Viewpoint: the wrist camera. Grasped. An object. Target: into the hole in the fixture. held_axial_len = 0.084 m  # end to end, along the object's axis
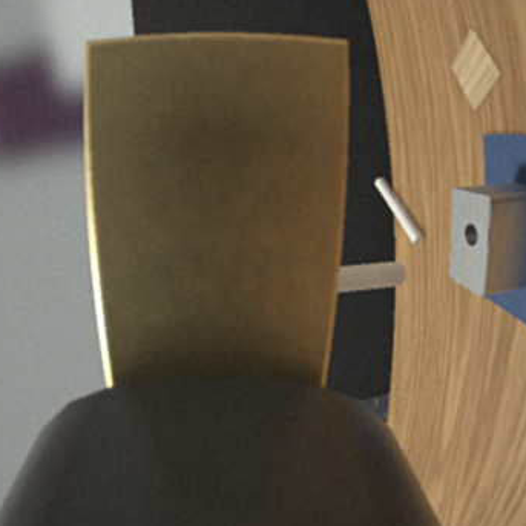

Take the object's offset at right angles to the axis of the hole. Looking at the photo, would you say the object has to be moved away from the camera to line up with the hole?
Yes
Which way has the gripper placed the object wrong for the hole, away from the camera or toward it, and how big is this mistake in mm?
Toward the camera, 8.3 mm.
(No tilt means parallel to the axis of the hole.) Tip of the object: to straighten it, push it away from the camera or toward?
Toward
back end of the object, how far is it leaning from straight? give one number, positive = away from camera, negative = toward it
-5°
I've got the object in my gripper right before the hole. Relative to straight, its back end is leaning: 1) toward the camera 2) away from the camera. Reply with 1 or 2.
1
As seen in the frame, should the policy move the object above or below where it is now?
Above
